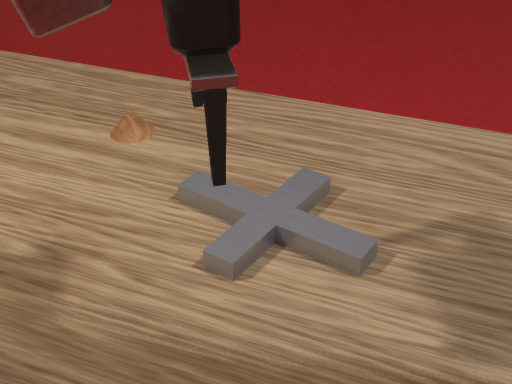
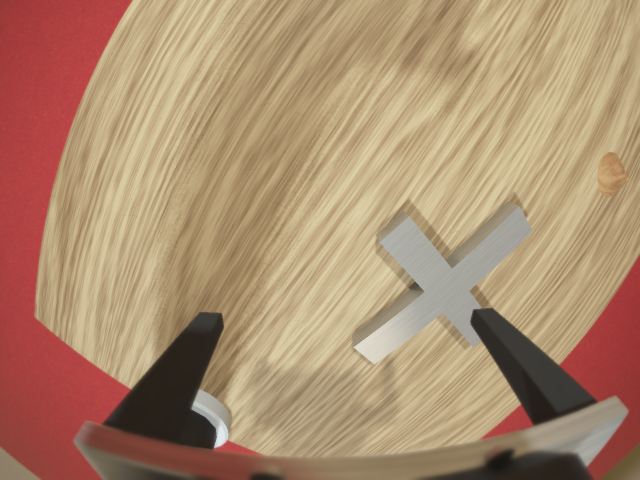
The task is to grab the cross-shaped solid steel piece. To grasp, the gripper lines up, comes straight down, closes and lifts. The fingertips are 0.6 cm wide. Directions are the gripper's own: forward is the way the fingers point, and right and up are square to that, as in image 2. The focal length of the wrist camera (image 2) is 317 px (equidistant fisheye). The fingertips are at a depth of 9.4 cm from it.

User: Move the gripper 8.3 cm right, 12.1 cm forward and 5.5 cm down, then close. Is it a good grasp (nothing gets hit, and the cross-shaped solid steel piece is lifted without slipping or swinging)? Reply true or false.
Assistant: true

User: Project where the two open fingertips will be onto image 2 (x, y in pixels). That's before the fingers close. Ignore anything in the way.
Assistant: [392, 291] and [487, 287]

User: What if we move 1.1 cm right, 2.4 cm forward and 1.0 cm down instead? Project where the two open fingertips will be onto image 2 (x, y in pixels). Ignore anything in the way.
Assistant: [271, 308] and [467, 303]

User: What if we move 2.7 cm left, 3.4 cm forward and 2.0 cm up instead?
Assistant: [176, 228] and [378, 227]

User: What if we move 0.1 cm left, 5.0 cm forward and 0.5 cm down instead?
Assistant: [252, 268] and [424, 267]

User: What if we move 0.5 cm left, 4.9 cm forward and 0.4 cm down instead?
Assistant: [242, 267] and [416, 266]

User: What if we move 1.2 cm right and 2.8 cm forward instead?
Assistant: [272, 280] and [469, 278]

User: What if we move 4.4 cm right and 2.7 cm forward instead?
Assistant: [357, 282] and [530, 276]

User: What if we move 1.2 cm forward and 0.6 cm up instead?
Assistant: [229, 286] and [461, 284]

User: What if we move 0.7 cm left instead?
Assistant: [202, 318] and [452, 317]
